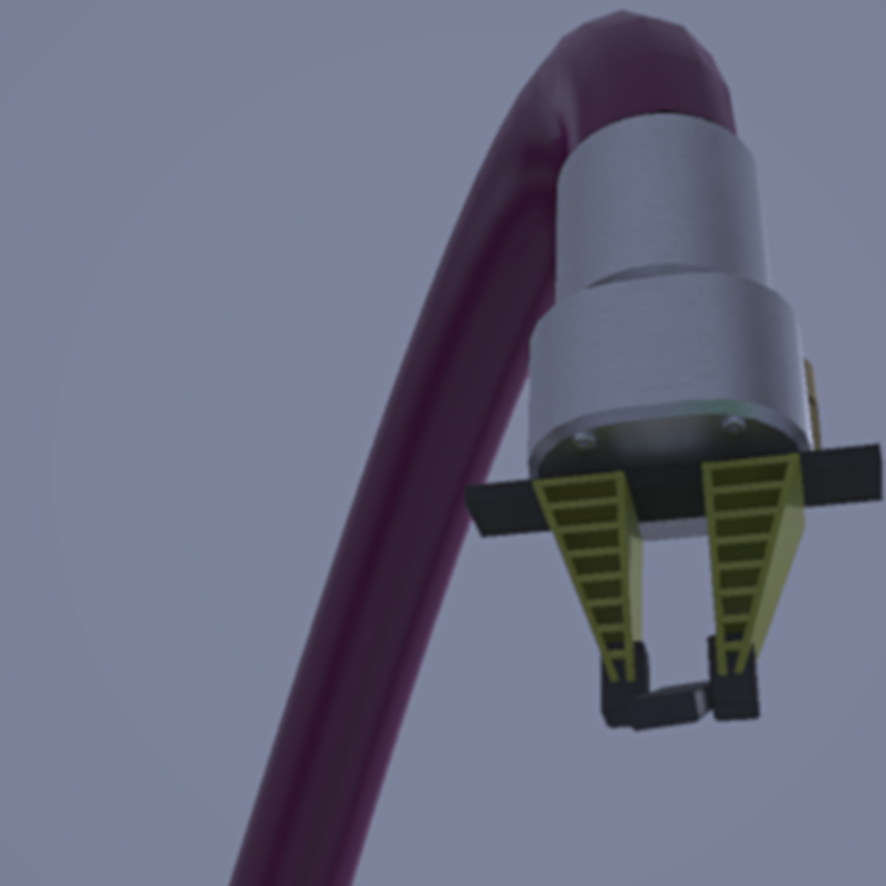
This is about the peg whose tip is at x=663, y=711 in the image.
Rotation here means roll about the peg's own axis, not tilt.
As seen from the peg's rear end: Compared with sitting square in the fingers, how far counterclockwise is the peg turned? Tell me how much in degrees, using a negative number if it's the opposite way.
-5
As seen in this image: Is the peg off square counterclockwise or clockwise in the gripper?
Counterclockwise
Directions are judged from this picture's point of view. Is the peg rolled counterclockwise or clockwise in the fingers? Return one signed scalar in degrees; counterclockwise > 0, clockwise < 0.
5
